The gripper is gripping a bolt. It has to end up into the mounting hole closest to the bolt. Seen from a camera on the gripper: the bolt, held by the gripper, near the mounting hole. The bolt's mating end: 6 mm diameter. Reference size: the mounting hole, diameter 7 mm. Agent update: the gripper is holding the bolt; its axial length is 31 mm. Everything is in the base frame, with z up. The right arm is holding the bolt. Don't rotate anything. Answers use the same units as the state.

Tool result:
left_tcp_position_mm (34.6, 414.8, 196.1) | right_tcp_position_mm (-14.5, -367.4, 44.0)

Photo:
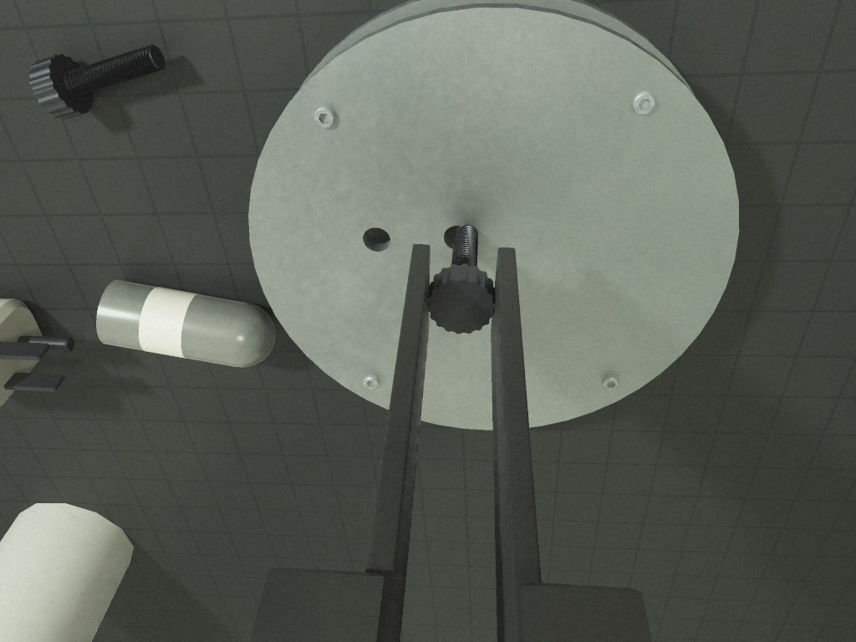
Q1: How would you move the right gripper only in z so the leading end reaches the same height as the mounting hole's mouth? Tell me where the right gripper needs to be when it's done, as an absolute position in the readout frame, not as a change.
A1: (-14.5, -367.4, 43.8)
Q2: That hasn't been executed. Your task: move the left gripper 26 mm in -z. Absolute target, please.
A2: (34.6, 414.8, 170.1)
